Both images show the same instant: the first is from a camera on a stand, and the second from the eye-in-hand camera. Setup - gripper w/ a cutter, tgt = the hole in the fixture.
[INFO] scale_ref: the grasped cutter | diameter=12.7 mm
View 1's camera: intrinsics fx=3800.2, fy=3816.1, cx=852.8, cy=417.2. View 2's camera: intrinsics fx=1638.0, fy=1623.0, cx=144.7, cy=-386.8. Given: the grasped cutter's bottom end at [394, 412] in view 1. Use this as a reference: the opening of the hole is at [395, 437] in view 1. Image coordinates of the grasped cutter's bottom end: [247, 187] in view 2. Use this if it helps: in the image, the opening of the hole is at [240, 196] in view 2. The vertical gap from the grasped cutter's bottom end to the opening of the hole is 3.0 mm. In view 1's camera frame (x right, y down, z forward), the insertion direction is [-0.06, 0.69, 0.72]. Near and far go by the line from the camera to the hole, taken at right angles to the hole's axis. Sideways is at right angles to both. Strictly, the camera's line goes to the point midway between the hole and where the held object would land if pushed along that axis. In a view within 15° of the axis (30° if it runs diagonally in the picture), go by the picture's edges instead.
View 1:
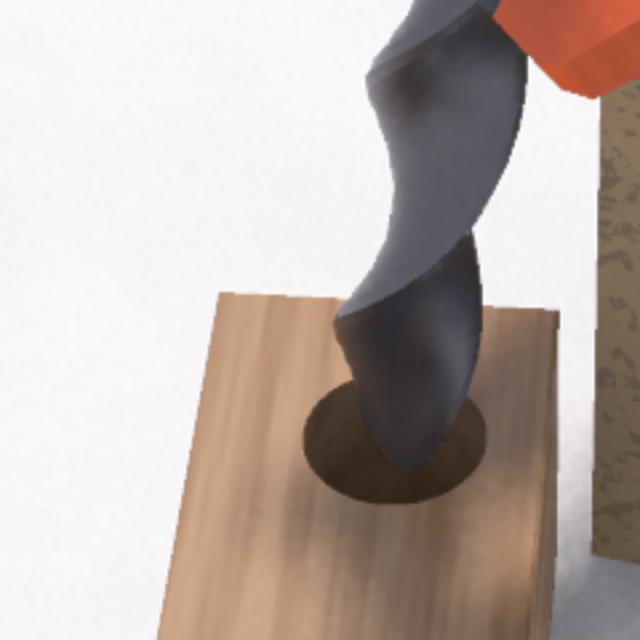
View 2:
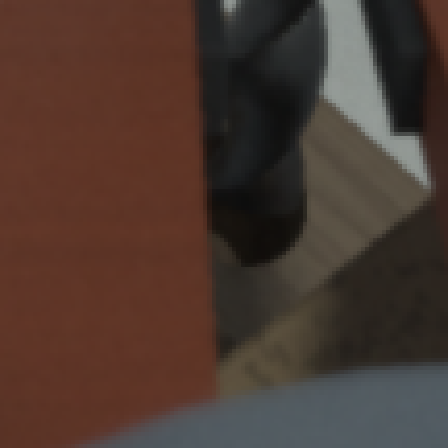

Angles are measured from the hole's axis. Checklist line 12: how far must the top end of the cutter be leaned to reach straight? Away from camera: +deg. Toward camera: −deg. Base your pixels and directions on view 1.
9°

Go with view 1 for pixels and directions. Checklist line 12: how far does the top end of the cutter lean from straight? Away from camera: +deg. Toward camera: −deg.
-9°

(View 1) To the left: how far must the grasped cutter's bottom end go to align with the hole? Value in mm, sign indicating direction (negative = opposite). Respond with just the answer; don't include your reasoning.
0

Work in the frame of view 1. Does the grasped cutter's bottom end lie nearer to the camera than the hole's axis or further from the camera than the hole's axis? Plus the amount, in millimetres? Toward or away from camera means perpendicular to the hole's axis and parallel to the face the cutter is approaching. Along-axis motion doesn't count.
0 mm

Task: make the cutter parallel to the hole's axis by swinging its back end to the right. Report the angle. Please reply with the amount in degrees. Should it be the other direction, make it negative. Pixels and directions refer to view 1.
-6

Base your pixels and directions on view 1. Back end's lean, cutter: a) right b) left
a

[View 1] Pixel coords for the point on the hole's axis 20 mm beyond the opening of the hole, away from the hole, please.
[389, 272]

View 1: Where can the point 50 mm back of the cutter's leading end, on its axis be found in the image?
[454, 33]

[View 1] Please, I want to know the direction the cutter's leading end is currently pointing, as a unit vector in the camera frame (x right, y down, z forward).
[-0.19, 0.58, 0.79]

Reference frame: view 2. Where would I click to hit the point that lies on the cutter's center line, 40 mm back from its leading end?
[266, 28]

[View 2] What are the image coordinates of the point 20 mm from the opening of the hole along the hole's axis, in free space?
[282, 126]

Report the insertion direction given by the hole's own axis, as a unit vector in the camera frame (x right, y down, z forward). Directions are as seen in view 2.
[-0.18, 0.65, 0.74]

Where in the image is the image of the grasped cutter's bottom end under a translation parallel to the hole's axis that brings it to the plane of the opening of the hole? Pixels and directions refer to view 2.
[241, 197]

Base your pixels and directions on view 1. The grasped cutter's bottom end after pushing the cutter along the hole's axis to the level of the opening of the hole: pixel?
[394, 436]
